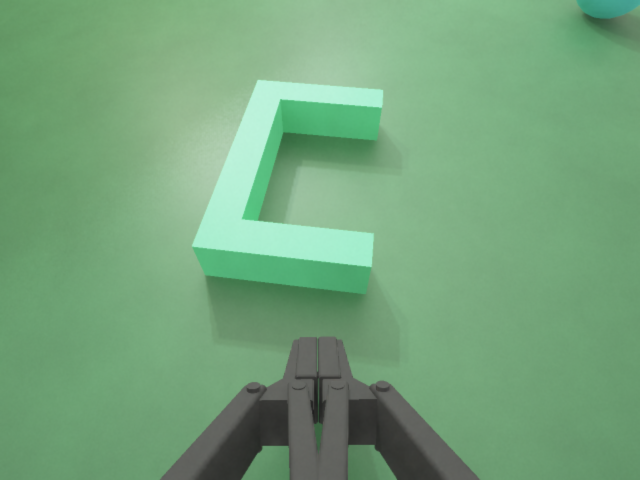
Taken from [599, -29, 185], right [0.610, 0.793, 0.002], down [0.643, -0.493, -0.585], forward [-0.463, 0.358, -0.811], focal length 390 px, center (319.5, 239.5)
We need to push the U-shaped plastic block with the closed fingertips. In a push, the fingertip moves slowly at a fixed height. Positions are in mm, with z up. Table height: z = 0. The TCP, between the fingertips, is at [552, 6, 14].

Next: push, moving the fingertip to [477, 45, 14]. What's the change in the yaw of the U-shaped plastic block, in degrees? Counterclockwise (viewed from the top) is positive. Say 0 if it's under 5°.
0

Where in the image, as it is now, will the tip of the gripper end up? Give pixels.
[291, 213]

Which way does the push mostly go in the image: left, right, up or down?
up

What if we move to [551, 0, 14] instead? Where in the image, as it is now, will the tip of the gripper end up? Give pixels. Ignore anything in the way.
[305, 364]

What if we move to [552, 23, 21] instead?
[347, 328]
